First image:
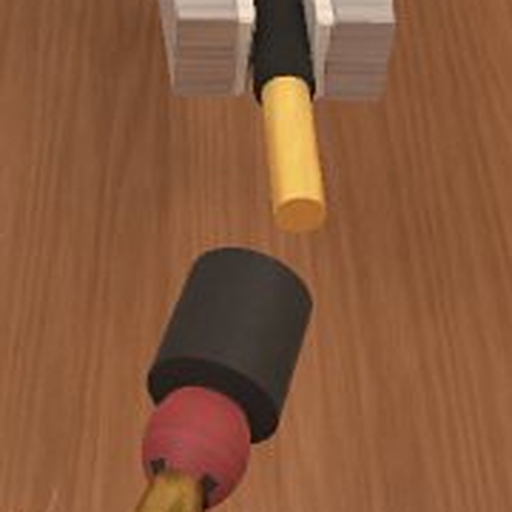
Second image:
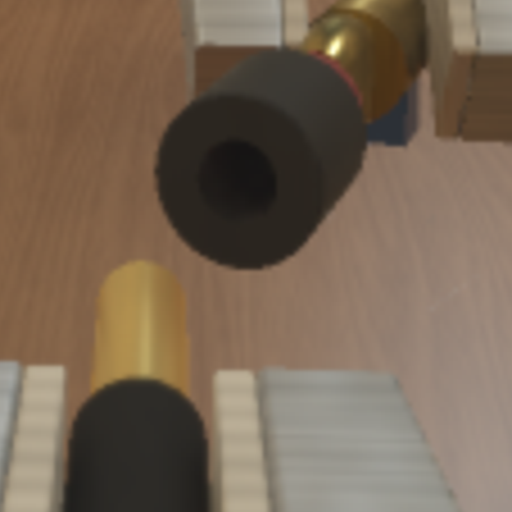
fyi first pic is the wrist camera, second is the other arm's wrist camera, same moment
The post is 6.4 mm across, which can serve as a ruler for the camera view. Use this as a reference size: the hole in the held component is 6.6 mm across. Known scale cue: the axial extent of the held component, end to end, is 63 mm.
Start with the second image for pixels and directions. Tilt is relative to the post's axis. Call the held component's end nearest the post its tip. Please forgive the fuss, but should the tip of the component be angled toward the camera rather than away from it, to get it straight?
No
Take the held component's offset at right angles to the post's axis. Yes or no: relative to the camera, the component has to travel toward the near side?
No
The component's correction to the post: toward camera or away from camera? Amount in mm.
Away from camera, 3.8 mm.
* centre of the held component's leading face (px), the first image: (250, 289)
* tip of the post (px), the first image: (300, 214)
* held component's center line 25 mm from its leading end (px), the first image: (182, 487)
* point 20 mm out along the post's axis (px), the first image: (317, 354)
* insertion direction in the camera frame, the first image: [0.02, -0.65, 0.76]
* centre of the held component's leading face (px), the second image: (237, 181)
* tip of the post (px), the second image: (141, 305)
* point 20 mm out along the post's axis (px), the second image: (144, 211)
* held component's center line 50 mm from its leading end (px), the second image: (376, 40)
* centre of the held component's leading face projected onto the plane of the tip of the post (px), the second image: (245, 247)
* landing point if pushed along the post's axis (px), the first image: (243, 189)
